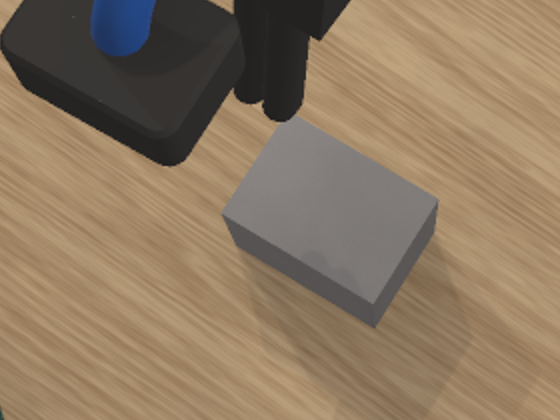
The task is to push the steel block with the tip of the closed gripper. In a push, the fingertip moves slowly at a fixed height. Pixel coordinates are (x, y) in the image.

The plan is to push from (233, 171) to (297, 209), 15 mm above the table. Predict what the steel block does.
It slides along with almost no turn.

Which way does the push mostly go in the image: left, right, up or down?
right
